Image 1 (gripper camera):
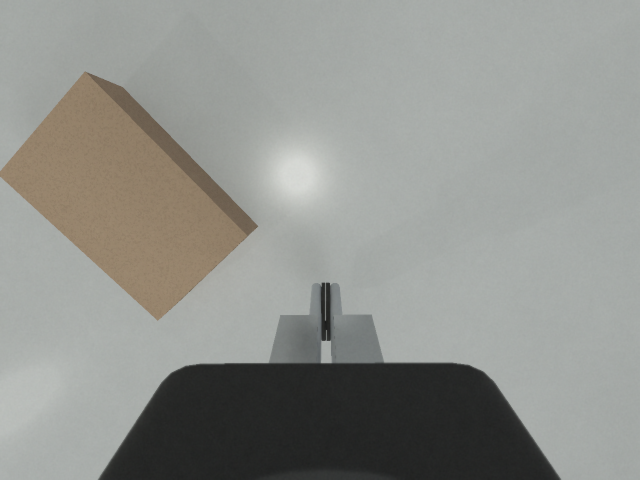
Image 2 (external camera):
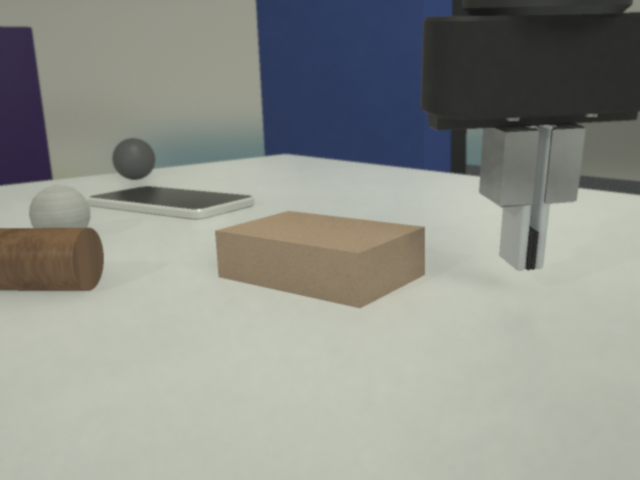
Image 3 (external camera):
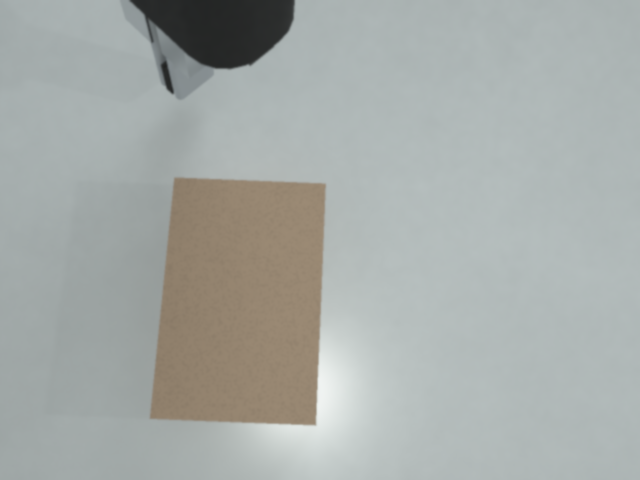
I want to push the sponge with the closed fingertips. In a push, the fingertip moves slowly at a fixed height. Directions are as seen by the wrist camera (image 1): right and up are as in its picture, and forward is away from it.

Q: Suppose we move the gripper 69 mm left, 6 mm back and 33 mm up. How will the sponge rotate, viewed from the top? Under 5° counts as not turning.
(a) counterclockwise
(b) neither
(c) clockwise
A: b
